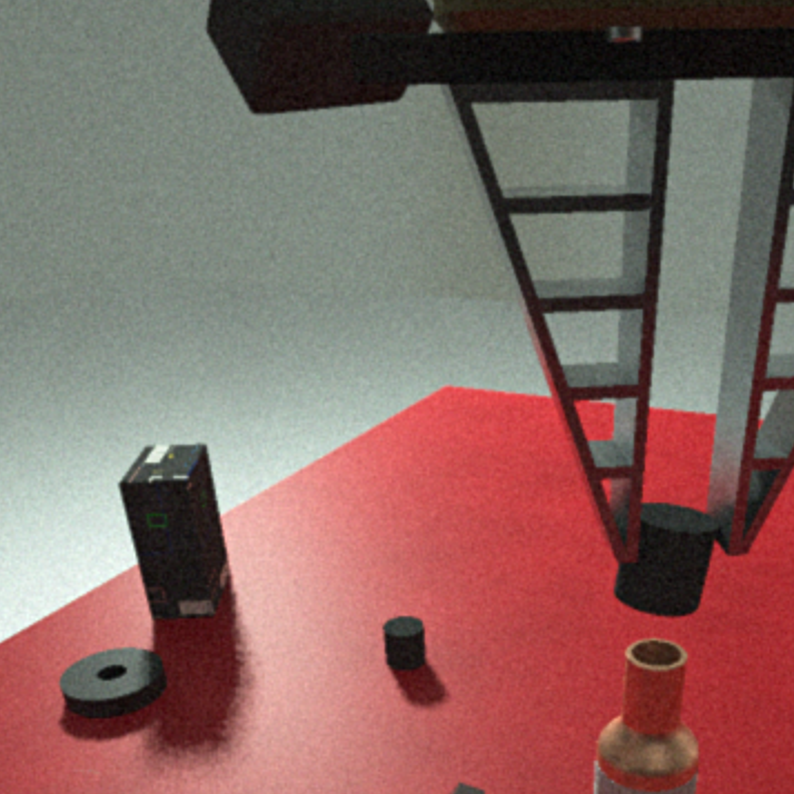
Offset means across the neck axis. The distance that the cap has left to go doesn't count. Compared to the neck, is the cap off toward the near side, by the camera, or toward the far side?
Toward the near side, 3 mm.
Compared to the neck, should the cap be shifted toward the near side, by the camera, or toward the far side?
Toward the far side, 3 mm.
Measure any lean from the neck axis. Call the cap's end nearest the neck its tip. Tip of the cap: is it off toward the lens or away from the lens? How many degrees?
Toward the lens, 6°
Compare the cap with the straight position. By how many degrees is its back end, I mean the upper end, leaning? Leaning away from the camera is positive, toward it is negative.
+6°
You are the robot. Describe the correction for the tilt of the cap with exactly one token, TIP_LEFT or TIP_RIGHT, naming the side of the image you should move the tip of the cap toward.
TIP_RIGHT
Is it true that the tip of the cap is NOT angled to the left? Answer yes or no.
no
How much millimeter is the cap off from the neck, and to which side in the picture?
1 mm to the left
